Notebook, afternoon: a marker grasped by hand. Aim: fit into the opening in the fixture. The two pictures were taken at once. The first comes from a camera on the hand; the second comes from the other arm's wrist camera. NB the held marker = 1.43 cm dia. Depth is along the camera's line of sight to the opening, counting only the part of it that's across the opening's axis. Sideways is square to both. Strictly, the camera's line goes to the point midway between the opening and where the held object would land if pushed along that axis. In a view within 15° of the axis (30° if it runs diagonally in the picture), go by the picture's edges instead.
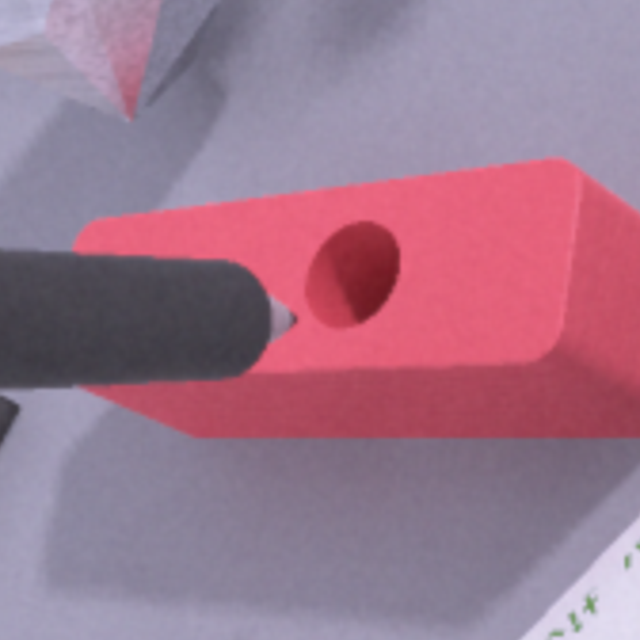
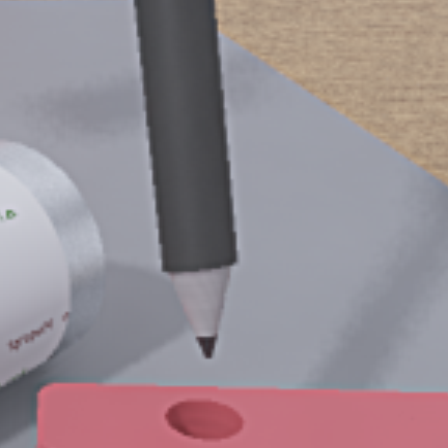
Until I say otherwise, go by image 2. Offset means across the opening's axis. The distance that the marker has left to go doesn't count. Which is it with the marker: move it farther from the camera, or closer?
Move it closer to the camera, 9.0 mm.
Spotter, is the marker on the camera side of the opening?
No
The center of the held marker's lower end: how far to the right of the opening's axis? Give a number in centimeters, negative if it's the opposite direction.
-0.08
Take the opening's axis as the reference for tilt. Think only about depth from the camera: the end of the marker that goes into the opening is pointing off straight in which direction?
Toward the camera
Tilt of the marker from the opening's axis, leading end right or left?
Right
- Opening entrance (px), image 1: [351, 274]
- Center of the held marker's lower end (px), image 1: [293, 319]
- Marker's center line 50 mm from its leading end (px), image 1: [51, 319]
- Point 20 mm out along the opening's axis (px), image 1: [254, 219]
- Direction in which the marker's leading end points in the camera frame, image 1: [0.64, 0.00, 0.77]
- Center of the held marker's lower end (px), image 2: [208, 357]
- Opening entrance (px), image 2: [204, 419]
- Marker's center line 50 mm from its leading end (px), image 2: [182, 84]
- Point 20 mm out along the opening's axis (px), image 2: [217, 324]
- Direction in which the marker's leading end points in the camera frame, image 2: [0.12, 0.95, 0.30]
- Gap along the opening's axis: 0.85 cm
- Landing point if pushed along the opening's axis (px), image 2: [203, 395]
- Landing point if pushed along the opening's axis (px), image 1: [334, 341]
